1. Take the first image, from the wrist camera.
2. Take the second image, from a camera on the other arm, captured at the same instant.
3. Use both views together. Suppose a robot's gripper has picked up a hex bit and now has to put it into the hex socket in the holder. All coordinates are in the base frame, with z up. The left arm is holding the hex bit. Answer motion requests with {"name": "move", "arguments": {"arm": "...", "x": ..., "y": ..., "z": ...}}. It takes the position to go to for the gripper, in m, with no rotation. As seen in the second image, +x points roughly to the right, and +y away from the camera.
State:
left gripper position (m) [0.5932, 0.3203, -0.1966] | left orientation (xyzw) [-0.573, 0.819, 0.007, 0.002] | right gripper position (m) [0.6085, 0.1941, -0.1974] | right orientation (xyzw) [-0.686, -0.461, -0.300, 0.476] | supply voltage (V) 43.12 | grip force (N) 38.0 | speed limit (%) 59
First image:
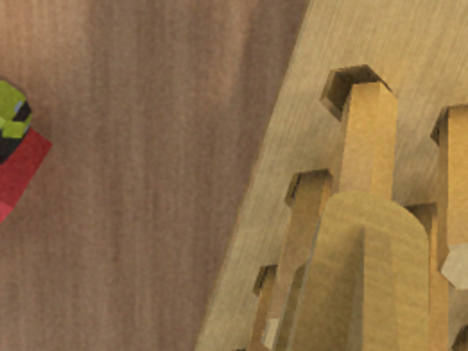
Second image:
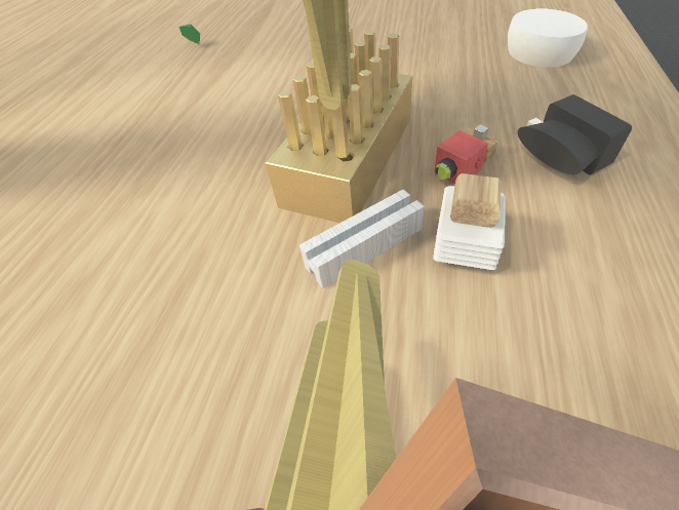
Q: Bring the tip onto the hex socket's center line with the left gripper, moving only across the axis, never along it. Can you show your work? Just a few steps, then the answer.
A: Now at [0.5932, 0.3203, -0.1966]
Move by [0.0023, -0.0007, 0.0000]
x: 0.5932 + 0.0023 = 0.5955
y: 0.3203 - 0.0007 = 0.3196
z: -0.1966 + 0.0000 = -0.1966
Answer: {"name": "move", "arguments": {"arm": "left", "x": 0.5955, "y": 0.3196, "z": -0.1966}}

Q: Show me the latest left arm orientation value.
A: [-0.573, 0.819, 0.007, 0.002]
